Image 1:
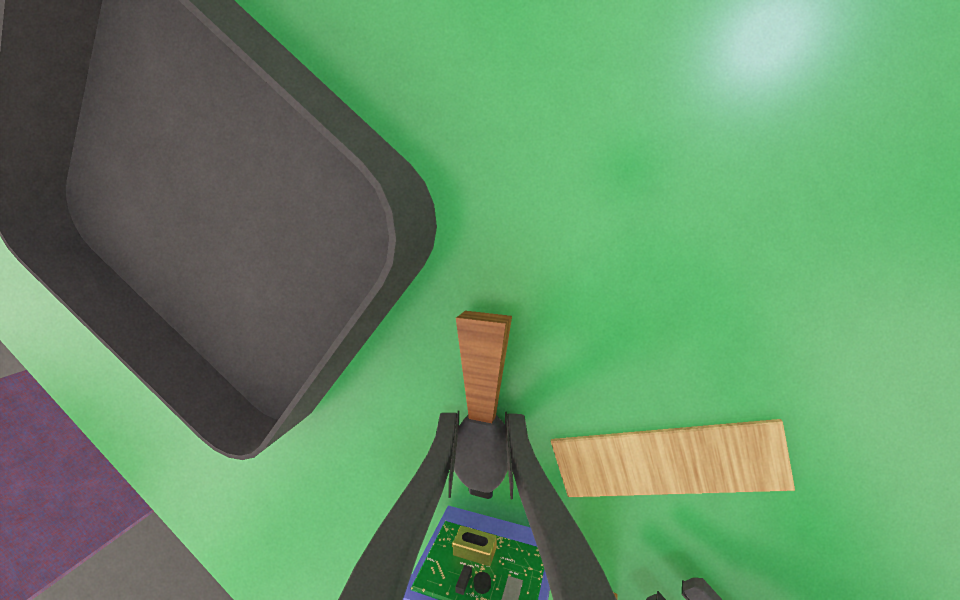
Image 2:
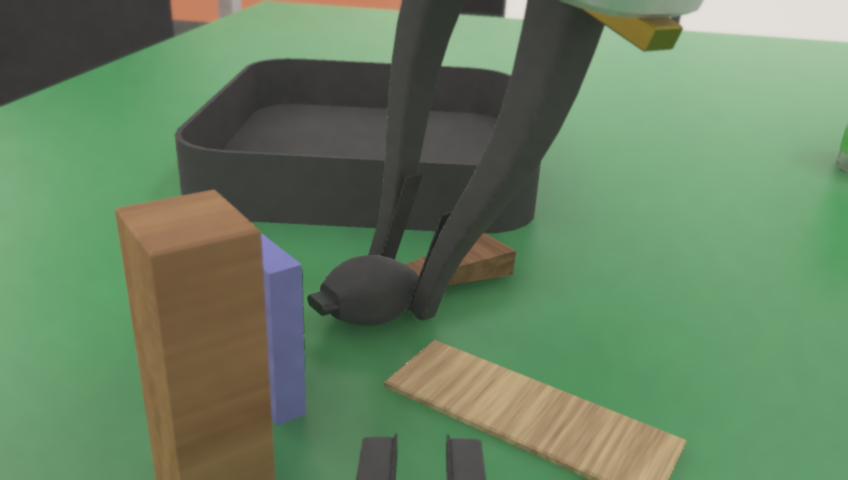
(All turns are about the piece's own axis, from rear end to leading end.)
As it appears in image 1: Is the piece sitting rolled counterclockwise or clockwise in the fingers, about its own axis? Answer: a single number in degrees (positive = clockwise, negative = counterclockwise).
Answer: 18
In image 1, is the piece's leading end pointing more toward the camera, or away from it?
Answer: Away
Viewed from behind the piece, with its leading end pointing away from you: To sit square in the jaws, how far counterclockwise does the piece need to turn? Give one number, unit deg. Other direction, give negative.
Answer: 18
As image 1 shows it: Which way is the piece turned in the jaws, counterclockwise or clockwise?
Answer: Clockwise
